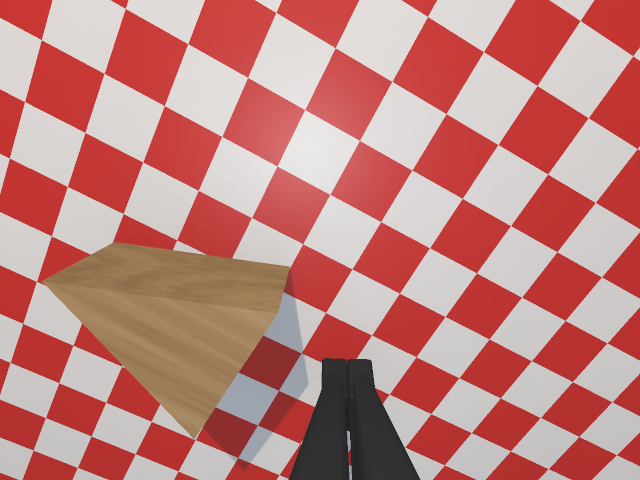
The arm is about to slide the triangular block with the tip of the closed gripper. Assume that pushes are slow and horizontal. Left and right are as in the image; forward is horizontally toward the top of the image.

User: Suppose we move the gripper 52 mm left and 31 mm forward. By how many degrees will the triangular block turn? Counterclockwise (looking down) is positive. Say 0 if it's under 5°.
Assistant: 0

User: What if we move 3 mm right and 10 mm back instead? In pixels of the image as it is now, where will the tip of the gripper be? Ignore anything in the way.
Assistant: [351, 396]

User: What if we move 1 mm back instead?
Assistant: [345, 378]
